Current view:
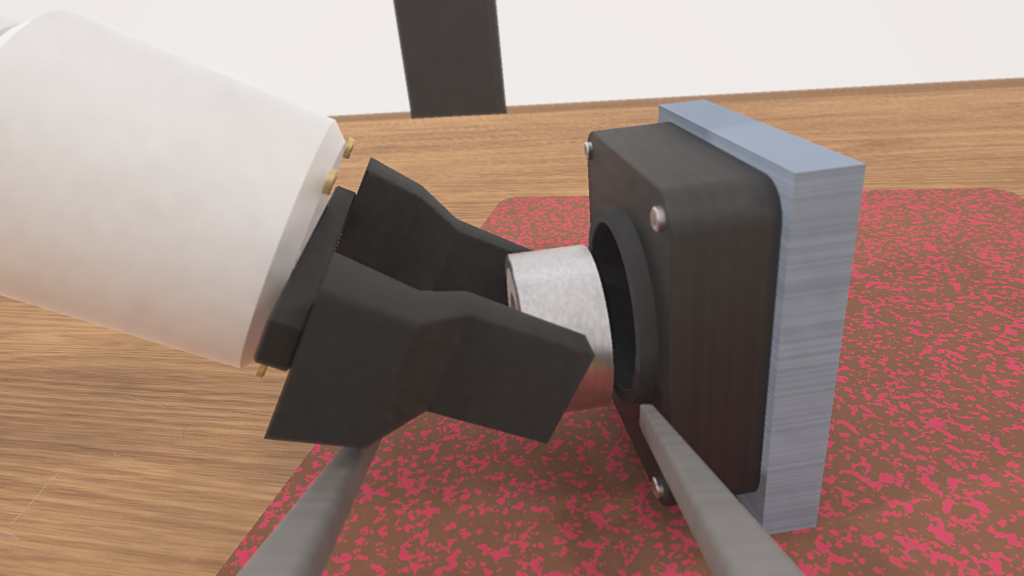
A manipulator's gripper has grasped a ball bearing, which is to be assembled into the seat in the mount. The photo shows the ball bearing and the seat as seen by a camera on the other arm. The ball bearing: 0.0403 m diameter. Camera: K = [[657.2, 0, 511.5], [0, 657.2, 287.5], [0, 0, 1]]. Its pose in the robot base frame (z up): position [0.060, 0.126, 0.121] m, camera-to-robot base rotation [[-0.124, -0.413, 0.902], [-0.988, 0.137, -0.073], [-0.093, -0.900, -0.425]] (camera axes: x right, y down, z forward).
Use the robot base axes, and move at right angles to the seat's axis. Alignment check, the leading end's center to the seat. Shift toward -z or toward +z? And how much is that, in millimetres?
5.0 mm +z
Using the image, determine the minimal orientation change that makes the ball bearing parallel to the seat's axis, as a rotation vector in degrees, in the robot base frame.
[0, 0, 0]
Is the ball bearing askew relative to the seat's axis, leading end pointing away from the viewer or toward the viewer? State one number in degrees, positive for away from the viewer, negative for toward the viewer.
0
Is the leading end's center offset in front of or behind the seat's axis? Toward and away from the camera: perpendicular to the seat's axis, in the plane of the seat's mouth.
Behind
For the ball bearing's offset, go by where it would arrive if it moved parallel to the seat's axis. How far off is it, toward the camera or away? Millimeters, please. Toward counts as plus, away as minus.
-3.1 mm
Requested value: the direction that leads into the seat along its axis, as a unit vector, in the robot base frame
[0.00, -1.00, 0.00]
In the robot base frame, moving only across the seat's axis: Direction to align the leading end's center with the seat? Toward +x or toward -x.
-x
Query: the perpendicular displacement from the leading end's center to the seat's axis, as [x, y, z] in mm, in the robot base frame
[-0.8, 0.0, 5.0]
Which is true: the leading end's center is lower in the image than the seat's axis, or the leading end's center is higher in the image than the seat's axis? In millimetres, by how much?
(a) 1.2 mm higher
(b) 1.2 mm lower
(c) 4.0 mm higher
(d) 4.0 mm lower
d
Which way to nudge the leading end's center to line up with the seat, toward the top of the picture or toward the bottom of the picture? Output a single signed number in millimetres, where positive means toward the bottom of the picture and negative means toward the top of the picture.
-4.0
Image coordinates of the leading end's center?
(592, 325)
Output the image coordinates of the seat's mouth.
(610, 306)
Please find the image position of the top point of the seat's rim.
(598, 224)
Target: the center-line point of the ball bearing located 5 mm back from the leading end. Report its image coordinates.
(572, 328)
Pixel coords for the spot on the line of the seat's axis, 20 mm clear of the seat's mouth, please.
(530, 317)
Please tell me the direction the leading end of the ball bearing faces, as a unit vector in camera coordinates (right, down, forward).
[0.99, -0.14, 0.07]
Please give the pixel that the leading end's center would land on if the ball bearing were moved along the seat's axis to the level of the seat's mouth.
(610, 322)
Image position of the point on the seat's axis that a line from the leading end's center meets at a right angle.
(591, 308)
